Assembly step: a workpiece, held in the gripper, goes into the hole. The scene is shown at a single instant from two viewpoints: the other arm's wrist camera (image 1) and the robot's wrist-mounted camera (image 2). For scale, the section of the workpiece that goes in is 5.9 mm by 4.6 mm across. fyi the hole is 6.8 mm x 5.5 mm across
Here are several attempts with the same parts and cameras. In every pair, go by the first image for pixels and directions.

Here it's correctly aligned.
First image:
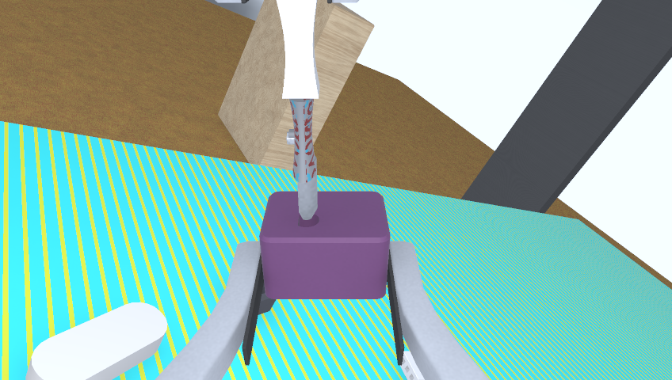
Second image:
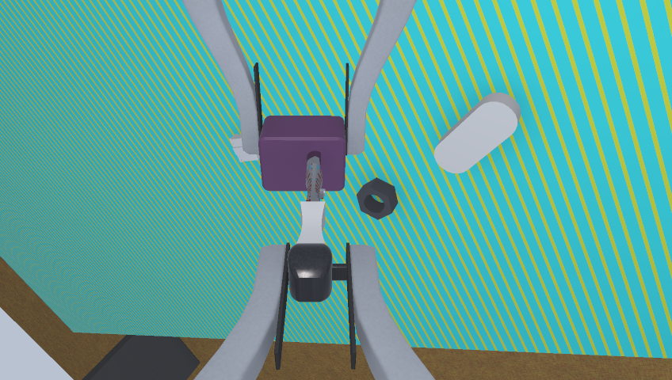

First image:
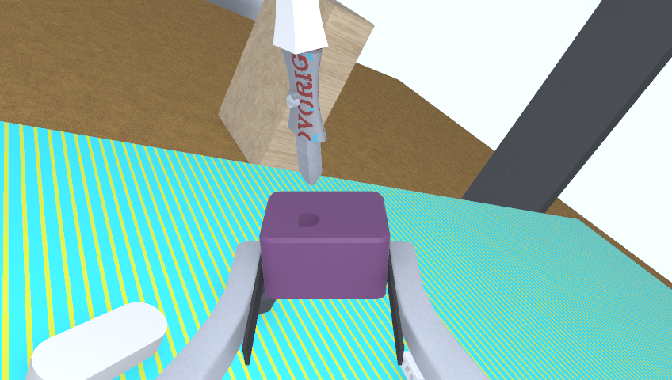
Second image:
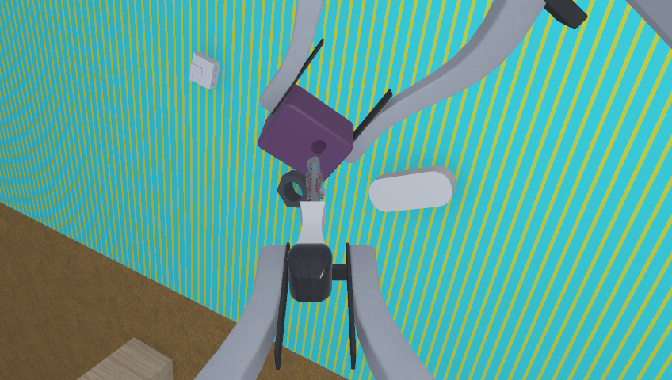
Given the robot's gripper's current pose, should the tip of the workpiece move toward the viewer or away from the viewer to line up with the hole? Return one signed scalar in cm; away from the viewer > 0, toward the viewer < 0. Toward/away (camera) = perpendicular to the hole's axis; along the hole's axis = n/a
0.09
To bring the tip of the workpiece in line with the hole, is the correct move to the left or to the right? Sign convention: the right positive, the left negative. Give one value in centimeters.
-0.14
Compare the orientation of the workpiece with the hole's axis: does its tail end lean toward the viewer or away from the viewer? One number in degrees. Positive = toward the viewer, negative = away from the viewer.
3.4
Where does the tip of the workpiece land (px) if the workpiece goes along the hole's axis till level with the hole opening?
(311, 221)
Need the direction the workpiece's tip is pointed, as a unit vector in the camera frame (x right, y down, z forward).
[0.03, 0.83, 0.56]

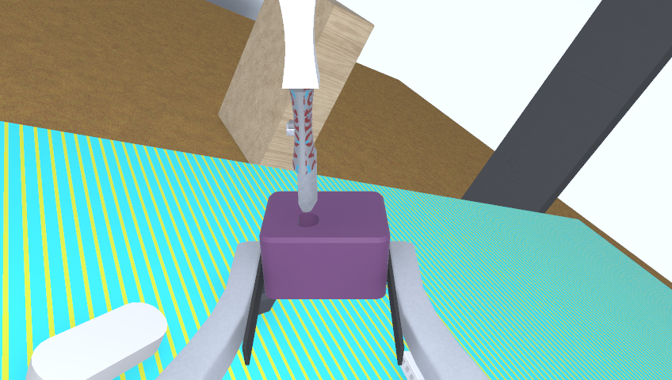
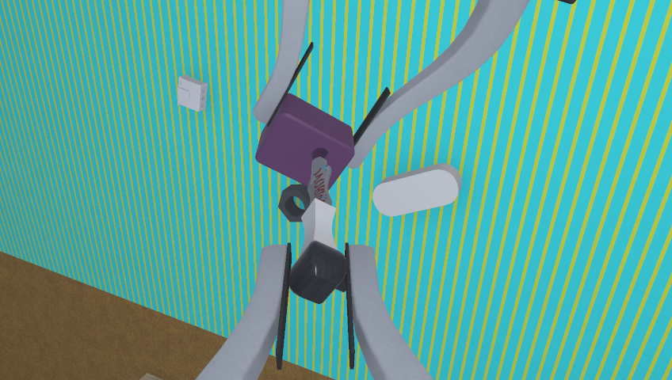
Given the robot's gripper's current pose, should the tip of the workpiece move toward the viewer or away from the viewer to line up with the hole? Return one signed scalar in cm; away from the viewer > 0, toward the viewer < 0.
-0.04
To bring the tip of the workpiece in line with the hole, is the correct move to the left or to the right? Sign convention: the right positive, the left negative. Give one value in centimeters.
0.00
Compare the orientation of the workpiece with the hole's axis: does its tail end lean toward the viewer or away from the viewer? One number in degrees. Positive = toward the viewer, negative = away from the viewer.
0.4
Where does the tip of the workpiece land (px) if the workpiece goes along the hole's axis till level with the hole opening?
(306, 219)
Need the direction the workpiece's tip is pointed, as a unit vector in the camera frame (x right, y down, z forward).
[0.00, 0.86, 0.51]

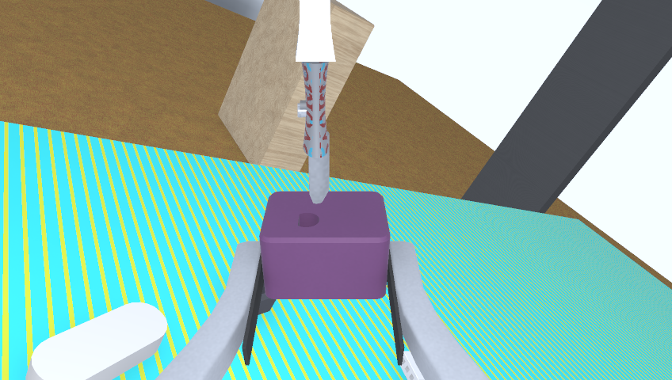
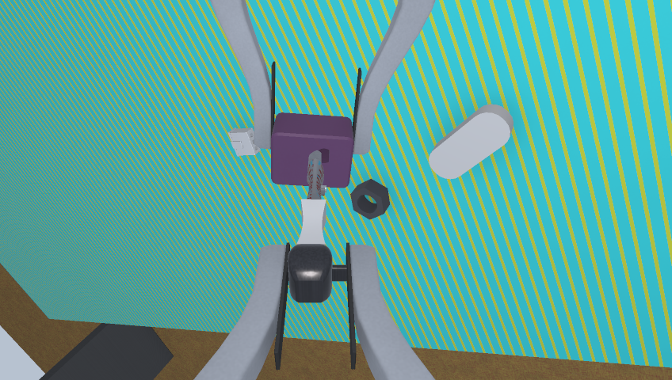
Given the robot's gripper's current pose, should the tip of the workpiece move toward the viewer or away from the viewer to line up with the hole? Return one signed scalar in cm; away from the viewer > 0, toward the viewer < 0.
0.64
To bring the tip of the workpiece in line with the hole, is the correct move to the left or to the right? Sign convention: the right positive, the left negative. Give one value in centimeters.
-0.26
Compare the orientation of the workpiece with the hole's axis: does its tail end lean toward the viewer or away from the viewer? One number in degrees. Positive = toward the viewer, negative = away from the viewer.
-2.9
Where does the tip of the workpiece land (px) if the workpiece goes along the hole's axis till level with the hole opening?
(317, 233)
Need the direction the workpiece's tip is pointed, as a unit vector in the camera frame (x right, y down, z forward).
[-0.01, 0.89, 0.46]
